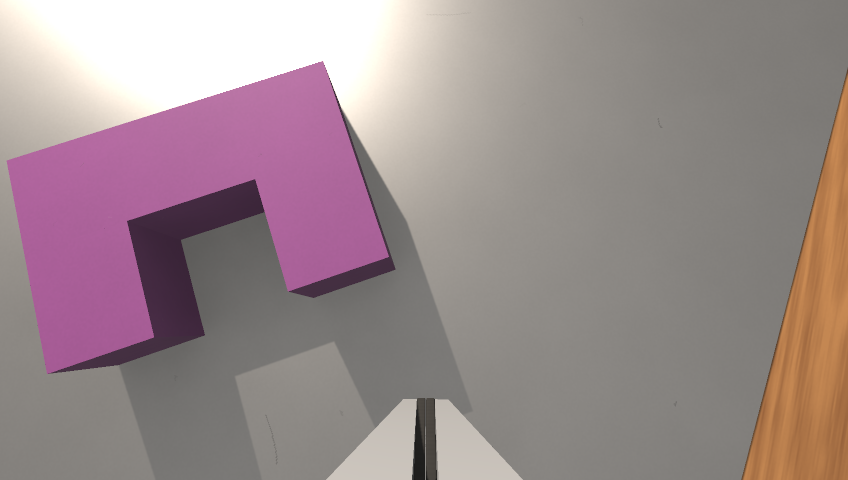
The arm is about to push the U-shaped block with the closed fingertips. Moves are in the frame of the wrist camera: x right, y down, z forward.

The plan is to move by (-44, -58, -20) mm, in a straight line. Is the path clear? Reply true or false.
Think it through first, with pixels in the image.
Path of the gripper's tip: (425, 413) to (209, 162)
Height above the table: 19 mm to 50 mm
Nothing is in the way.
Answer: true
